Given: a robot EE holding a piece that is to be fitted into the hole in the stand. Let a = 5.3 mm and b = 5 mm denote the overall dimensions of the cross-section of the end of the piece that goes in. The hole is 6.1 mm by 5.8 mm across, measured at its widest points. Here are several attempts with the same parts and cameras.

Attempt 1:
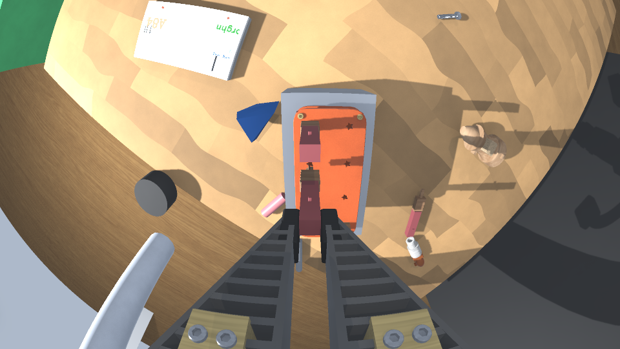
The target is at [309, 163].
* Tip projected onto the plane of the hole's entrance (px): [309, 163]
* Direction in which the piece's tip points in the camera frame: [0.00, -0.42, 0.91]

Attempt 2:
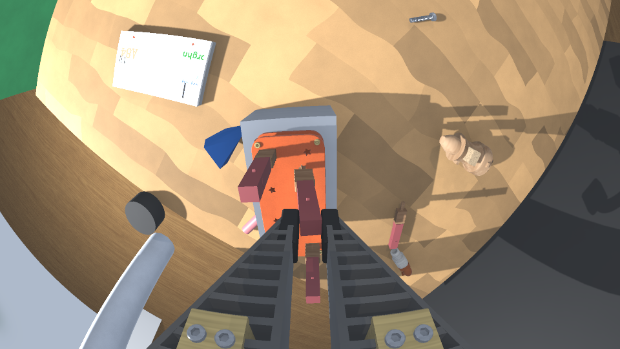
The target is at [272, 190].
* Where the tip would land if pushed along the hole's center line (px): [302, 166]
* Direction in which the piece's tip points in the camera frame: [-0.09, -0.43, 0.90]

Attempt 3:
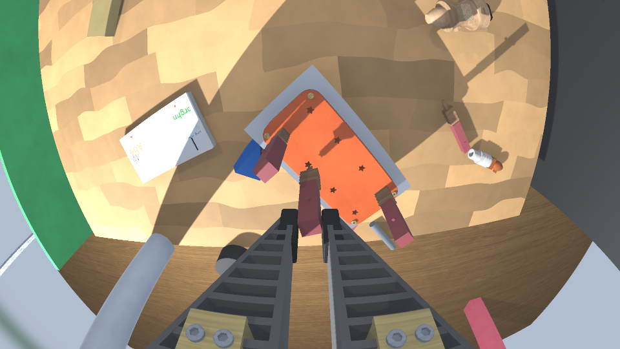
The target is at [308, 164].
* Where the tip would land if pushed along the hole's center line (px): [310, 164]
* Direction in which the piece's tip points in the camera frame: [0.00, -0.42, 0.91]

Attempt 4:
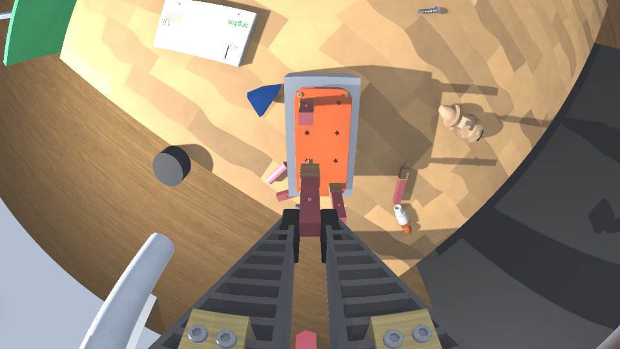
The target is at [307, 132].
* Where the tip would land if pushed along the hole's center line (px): [309, 133]
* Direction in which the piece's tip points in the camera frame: [0.00, -0.51, 0.86]

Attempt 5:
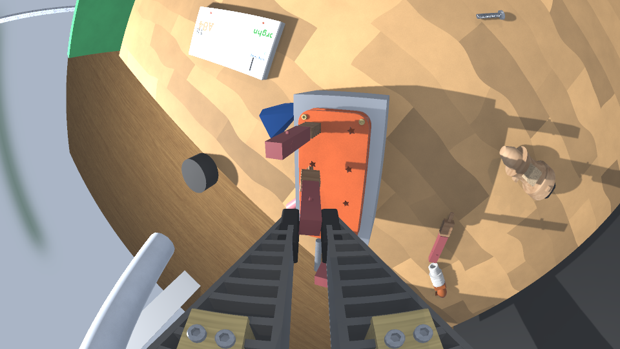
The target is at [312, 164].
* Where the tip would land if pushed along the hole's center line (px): [315, 162]
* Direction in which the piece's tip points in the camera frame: [0.00, -0.42, 0.91]

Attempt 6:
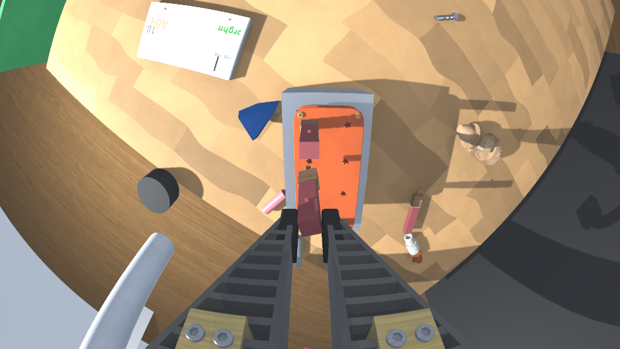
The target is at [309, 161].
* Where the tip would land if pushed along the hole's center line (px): [308, 160]
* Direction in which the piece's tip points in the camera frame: [-0.02, -0.42, 0.91]

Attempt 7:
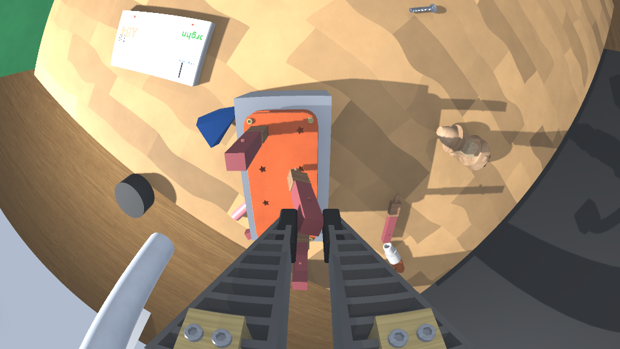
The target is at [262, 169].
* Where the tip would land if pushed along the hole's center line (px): [295, 168]
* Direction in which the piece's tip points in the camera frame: [-0.17, -0.40, 0.90]

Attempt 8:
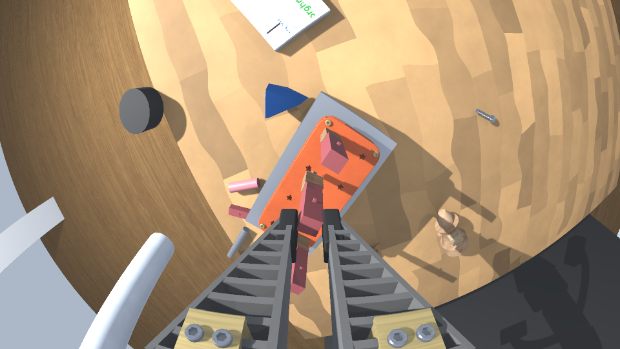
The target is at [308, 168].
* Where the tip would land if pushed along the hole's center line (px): [313, 170]
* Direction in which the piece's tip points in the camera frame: [0.04, -0.36, 0.93]
